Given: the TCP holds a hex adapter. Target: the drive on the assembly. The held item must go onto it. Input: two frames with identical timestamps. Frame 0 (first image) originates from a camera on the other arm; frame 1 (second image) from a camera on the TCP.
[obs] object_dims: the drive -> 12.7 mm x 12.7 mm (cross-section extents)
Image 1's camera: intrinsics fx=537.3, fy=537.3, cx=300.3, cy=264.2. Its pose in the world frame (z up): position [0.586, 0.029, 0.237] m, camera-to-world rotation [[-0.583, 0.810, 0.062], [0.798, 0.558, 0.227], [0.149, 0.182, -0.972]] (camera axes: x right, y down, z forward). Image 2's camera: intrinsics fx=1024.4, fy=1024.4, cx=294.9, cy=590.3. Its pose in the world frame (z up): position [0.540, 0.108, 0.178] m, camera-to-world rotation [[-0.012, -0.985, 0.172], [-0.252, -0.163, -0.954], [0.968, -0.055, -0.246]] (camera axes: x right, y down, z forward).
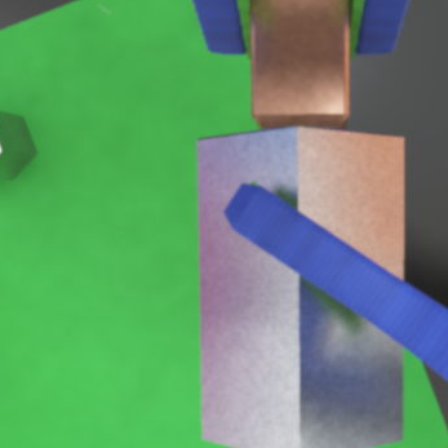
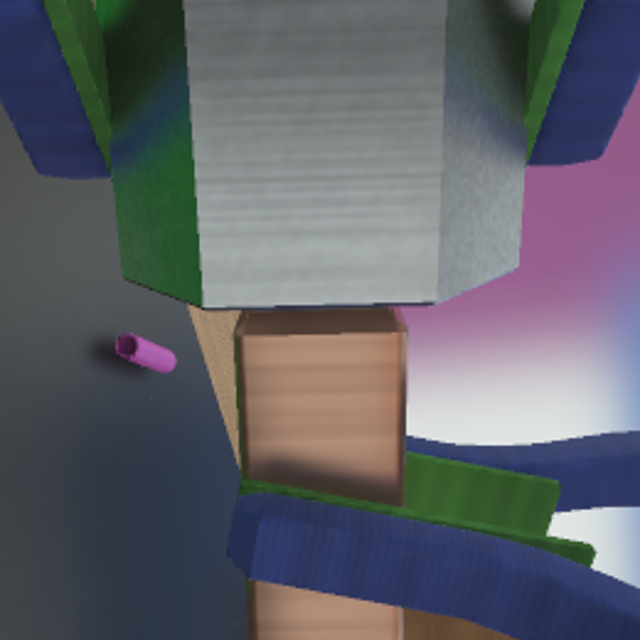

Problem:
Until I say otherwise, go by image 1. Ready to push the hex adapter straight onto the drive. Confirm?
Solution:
Yes. It's lined up and straight, so guide it straight on.

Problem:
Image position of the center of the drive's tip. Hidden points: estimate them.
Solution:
(301, 134)

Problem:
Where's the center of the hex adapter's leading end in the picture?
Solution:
(301, 146)

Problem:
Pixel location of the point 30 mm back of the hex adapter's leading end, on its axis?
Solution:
(303, 359)

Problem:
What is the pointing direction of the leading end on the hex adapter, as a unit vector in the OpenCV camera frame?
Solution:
[-0.01, -1.00, -0.05]

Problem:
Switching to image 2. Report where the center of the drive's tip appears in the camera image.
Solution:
(319, 298)

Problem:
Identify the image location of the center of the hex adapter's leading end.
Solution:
(319, 275)

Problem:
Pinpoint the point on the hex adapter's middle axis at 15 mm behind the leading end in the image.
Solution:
(315, 52)

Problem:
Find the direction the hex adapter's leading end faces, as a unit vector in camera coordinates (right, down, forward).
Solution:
[0.03, 0.90, 0.44]

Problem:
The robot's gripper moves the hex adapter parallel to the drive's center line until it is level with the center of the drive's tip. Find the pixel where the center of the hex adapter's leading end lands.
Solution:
(319, 298)

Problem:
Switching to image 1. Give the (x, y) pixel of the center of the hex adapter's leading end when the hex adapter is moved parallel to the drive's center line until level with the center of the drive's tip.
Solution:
(301, 134)
